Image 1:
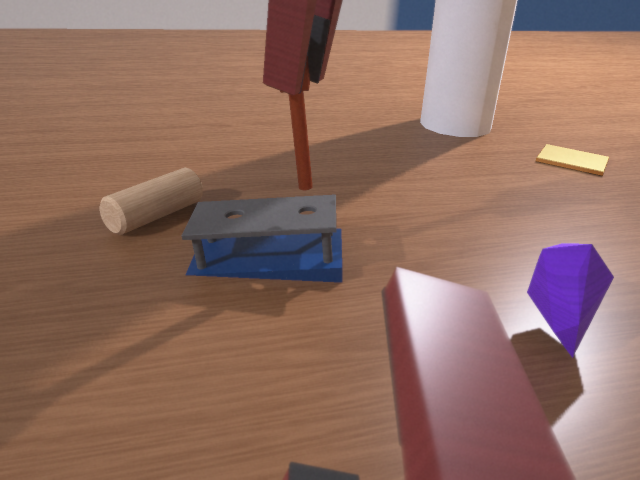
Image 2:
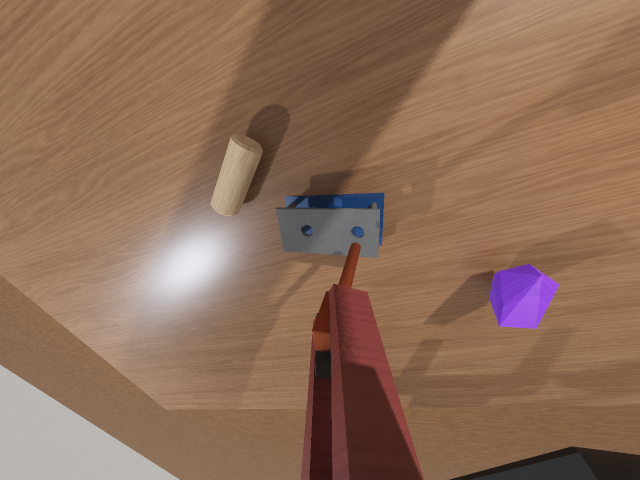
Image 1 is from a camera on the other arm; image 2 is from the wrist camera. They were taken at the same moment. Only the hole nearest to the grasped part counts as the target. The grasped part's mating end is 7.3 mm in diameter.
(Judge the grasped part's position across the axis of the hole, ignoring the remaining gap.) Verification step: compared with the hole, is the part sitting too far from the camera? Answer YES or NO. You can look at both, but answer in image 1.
NO
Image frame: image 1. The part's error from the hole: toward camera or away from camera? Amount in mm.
Toward camera, 3.3 mm.
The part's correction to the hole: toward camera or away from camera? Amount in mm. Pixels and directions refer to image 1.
Away from camera, 3.3 mm.
